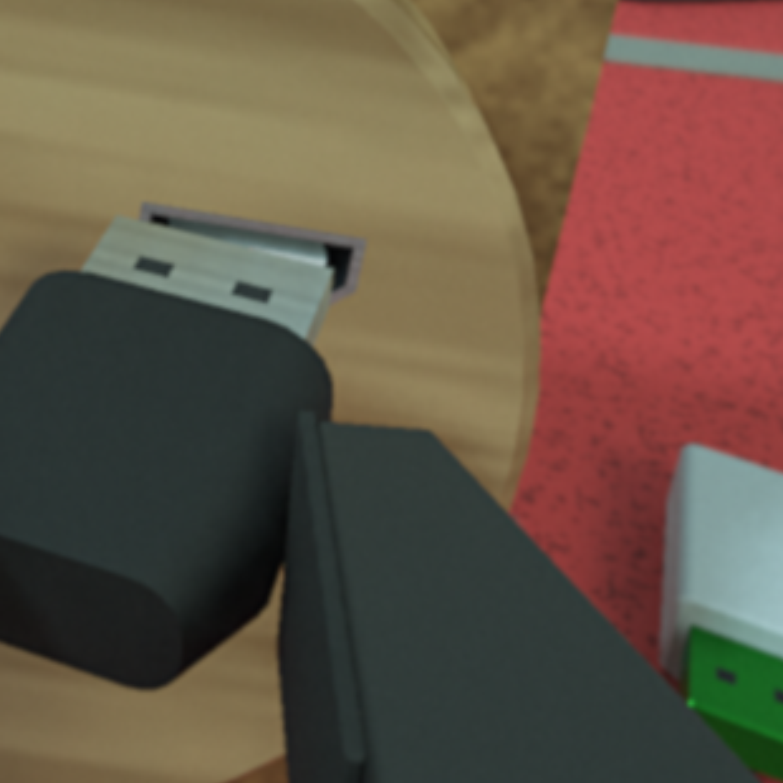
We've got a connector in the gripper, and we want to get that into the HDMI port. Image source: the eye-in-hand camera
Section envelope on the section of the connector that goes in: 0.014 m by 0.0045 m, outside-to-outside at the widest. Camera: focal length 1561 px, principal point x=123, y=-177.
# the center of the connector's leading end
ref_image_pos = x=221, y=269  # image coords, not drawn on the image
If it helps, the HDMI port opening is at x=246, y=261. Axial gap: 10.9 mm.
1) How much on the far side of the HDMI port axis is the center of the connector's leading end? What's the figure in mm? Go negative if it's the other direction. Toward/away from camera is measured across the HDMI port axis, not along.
-5.4

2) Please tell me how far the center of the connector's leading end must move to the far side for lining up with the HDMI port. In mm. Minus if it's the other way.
+5.4

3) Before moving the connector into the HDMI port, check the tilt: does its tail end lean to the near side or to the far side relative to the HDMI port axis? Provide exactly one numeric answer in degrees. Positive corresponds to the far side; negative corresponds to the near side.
+7

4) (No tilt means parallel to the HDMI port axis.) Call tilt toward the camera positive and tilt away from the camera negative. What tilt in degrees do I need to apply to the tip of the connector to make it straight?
-7°

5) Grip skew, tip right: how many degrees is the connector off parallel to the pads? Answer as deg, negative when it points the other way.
+18

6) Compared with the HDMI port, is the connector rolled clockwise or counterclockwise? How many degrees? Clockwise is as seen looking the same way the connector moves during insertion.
6° counterclockwise

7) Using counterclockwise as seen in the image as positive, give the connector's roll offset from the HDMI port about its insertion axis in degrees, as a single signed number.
6

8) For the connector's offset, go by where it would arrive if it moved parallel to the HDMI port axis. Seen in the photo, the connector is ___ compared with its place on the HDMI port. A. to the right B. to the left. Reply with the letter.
B

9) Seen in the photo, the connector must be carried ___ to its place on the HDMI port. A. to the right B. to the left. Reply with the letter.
A

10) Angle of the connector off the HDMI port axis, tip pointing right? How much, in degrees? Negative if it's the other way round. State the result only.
+19
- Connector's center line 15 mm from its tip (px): x=139, y=429
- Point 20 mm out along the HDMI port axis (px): x=261, y=431
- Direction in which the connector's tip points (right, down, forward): [0.35, -0.33, 0.88]
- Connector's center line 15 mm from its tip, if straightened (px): x=229, y=408
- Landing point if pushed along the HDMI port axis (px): x=217, y=191
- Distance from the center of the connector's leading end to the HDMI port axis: 5.7 mm
